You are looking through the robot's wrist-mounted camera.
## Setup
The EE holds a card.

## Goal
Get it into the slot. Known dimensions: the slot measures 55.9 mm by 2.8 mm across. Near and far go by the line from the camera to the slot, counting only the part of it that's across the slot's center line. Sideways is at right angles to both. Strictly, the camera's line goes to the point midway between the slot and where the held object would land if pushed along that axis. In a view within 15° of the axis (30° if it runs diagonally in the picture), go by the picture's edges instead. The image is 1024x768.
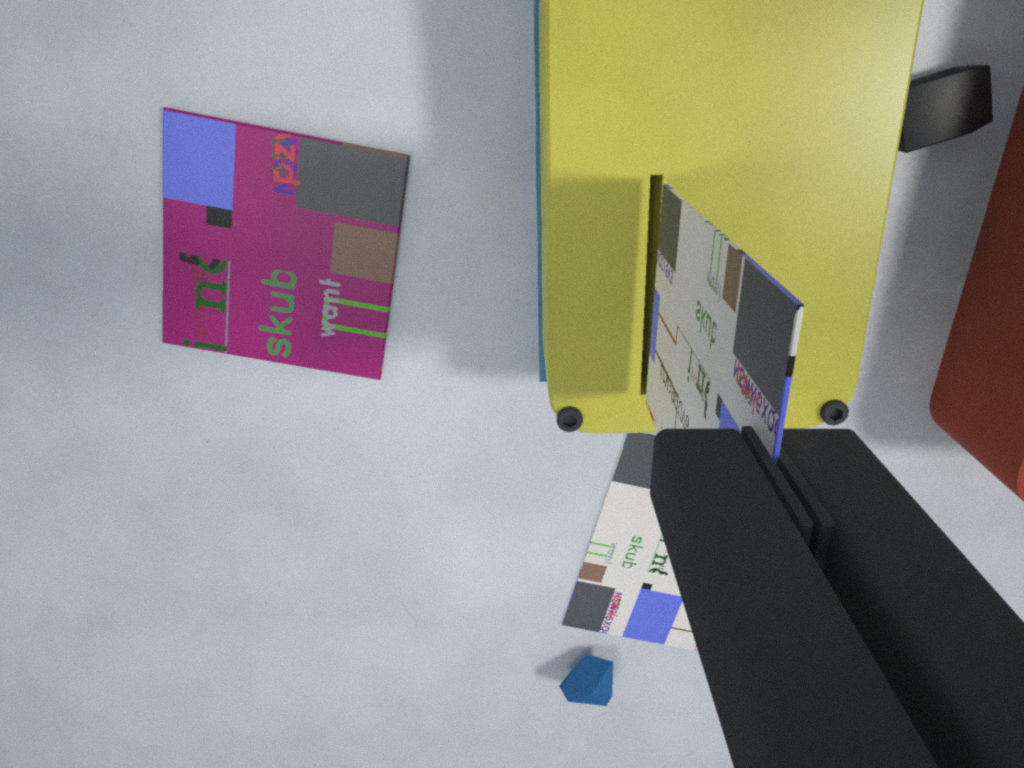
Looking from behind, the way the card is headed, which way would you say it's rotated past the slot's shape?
Clockwise.
